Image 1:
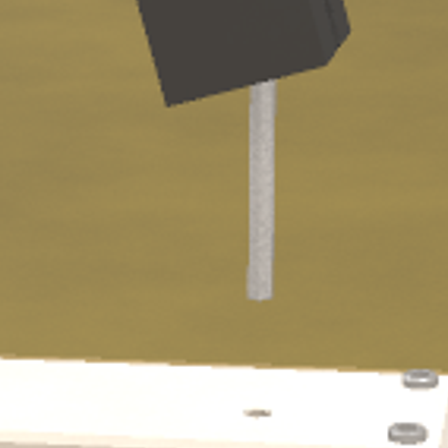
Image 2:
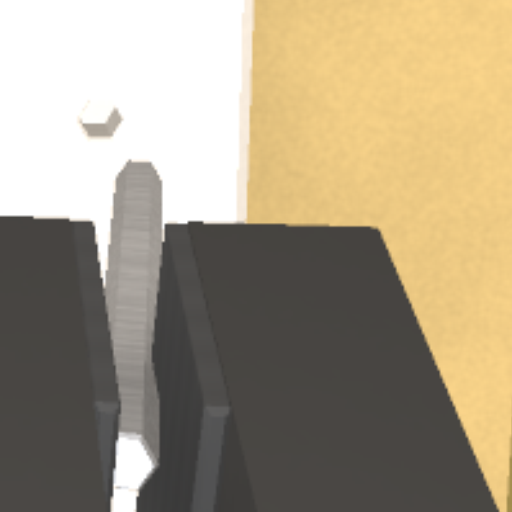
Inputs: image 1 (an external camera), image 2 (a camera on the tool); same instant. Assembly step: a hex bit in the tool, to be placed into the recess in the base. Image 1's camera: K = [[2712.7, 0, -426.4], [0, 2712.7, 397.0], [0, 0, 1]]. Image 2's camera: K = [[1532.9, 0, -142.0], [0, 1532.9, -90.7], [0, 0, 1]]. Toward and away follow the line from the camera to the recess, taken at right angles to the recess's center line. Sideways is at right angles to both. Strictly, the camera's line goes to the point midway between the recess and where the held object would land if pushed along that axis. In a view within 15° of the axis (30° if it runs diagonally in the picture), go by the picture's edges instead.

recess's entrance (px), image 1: (258, 412)
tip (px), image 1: (260, 299)
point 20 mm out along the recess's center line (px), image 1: (258, 274)
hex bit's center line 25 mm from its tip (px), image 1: (262, 116)
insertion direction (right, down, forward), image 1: [0.08, 0.94, 0.32]
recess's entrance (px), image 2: (101, 120)
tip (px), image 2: (139, 179)
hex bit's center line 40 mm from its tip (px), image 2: (123, 443)
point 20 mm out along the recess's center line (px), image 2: (141, 199)
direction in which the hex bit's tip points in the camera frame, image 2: [0.20, -0.18, 0.96]
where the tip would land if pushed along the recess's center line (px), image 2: (106, 116)
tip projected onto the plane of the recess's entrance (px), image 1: (260, 413)
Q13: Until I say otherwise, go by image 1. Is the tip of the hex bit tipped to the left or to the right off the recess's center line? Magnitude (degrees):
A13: 0°
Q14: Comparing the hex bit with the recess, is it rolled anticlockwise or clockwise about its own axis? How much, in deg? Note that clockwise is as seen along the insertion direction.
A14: clockwise, 1°
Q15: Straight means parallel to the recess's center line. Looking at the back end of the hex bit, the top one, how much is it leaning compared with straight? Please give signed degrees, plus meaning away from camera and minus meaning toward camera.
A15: +11°
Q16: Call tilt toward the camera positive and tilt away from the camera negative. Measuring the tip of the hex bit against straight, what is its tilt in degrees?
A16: +11°
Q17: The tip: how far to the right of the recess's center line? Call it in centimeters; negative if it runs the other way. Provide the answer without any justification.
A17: 0.03
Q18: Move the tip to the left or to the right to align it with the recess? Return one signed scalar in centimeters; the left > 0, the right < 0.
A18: 0.03
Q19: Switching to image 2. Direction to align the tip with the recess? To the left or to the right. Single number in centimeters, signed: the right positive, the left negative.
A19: -0.05
